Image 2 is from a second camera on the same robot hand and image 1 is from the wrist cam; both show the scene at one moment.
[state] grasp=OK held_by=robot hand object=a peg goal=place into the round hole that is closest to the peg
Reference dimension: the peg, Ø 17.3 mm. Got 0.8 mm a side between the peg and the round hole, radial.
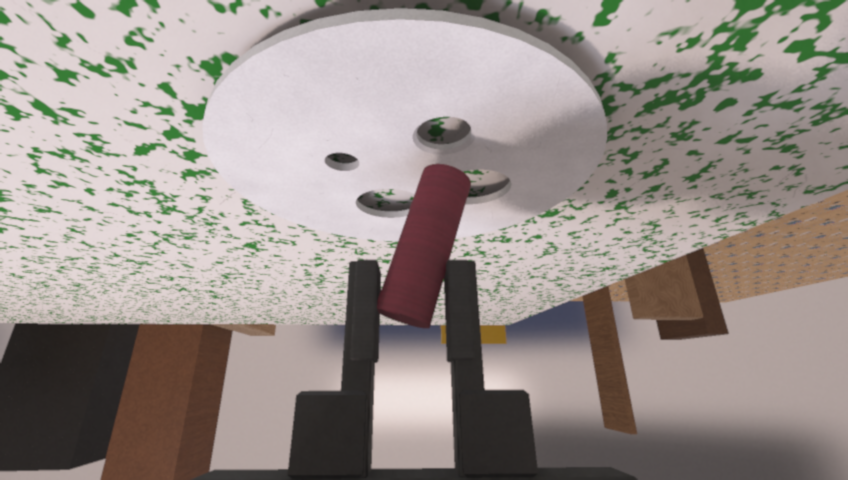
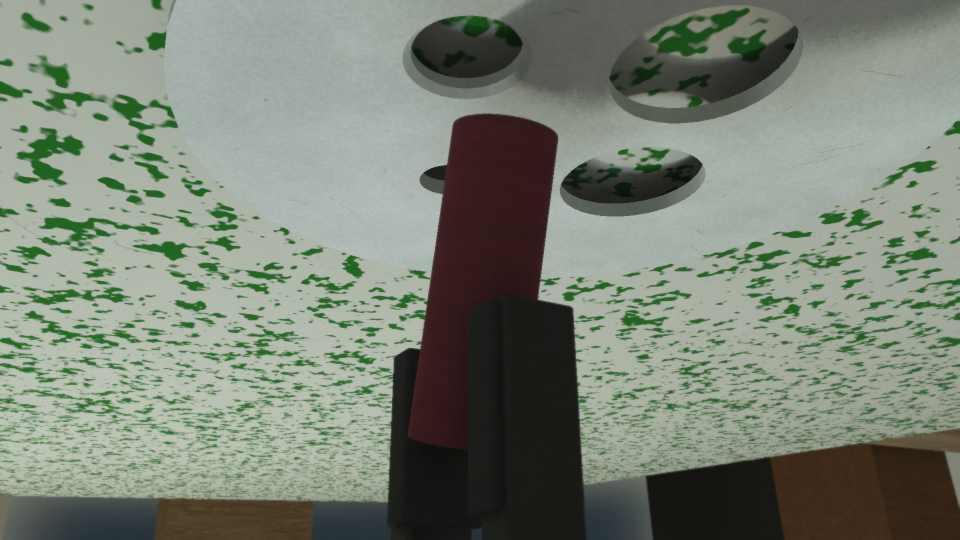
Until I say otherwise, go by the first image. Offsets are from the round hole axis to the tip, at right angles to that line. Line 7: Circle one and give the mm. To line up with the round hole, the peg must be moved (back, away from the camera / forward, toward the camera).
Forward, toward the camera, 6 mm
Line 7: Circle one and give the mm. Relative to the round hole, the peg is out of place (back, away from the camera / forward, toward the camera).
Back, away from the camera, 6 mm
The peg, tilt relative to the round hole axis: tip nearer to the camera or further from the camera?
Further
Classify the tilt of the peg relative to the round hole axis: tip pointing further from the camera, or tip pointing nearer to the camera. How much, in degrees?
Further, 3 degrees
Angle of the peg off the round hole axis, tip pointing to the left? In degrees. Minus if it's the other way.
-17
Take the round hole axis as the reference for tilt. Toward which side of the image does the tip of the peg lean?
Right
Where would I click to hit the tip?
(446, 178)
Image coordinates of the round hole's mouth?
(444, 137)
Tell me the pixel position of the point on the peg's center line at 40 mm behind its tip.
(411, 287)
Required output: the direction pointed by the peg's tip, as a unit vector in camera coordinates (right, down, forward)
[0.30, -0.88, 0.36]
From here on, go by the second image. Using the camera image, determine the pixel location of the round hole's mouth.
(467, 60)
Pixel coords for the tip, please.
(505, 132)
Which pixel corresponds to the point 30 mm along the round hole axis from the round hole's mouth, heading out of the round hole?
(472, 223)
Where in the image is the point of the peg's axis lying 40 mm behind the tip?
(472, 378)
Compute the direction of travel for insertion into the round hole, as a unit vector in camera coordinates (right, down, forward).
[-0.03, -0.93, 0.37]
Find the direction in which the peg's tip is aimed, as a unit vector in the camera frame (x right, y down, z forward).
[0.13, -0.98, 0.12]
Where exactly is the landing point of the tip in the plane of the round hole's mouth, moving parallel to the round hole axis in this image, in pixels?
(502, 68)
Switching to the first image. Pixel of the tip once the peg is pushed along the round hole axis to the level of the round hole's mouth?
(445, 147)
